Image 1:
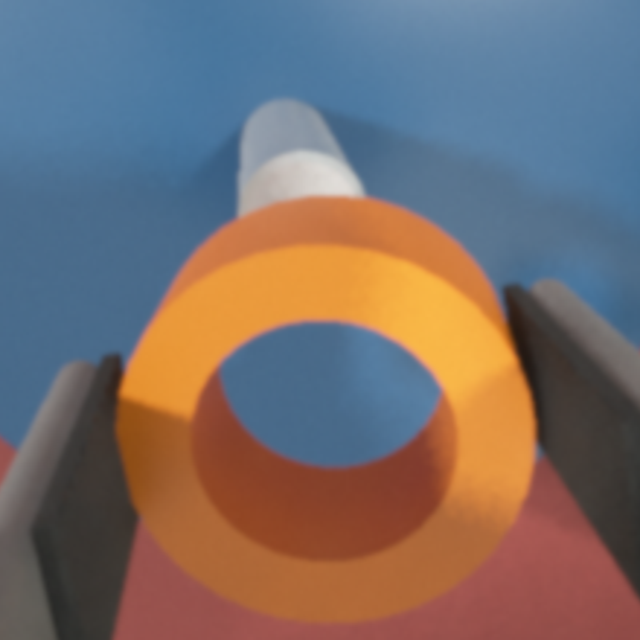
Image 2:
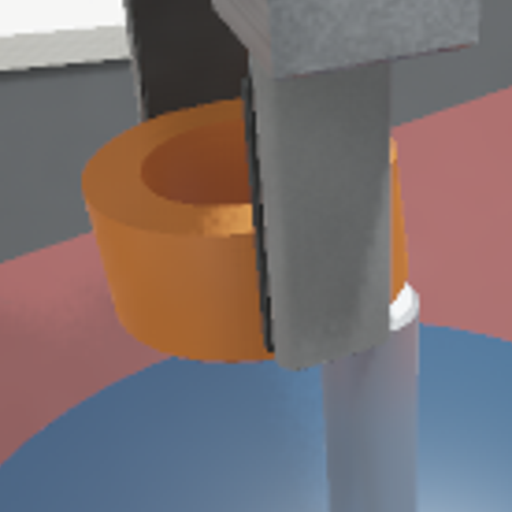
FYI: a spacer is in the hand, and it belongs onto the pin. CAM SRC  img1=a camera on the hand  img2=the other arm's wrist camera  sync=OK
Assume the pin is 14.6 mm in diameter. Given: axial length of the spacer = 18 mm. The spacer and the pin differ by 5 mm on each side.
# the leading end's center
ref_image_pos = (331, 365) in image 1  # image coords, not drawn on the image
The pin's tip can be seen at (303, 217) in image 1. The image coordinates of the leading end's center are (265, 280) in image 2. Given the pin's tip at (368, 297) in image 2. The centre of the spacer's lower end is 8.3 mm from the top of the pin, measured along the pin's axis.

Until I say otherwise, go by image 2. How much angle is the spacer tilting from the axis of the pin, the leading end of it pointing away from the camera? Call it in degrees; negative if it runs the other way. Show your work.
If it were straight, the spacer would be seen about 53° from end-on
It's seen about 59° from end-on
Its tail end leans 59 - 53 = 6° away from the camera, so its leading end points toward the camera
=> -6
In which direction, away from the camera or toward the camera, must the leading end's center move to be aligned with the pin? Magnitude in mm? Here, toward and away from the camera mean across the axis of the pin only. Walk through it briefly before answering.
Image 2: leading end at (265, 280), pin at (368, 297)
Image 1: leading end at (331, 365), pin at (303, 217)
Let g be the gap along the axis, d the offset away from image 2's camera, and s the offset to the right in image 2
s ≈ -13.8 mm
In image 2 it looks 2.6 mm out along the axis: 0.78 g + 0.62 d + 0.03 s = 2.6
In image 1 it looks -0.8 mm across the axis (right is positive): -0.91 d + 0.42 s = -0.8
Solving: g = 8.2 mm, d = -5.5 mm
=> away, 5.5 mm
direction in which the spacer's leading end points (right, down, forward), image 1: [0.05, -0.28, 0.96]
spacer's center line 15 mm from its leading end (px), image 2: (246, 181)
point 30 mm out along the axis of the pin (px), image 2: (363, 117)
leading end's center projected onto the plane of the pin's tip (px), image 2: (269, 327)
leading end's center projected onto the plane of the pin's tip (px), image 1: (326, 340)
